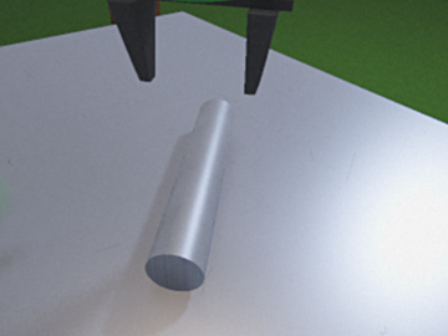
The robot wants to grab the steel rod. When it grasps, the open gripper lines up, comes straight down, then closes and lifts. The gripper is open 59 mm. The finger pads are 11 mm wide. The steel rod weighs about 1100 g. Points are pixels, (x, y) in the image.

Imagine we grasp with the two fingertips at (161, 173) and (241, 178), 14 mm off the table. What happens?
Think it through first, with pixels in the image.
Way in: clear.
The fingers overlap it by 19 mm from their tips.
Width at the pads: 33 mm
Once gripped, the pads press on it head-on.
Weight: about 1100 g
Center of mass: (201, 173), 0 mm horizontally from the middle of where it's gripped
The pads can hold that.
Answer: It's held firmly, and lifts cleanly.
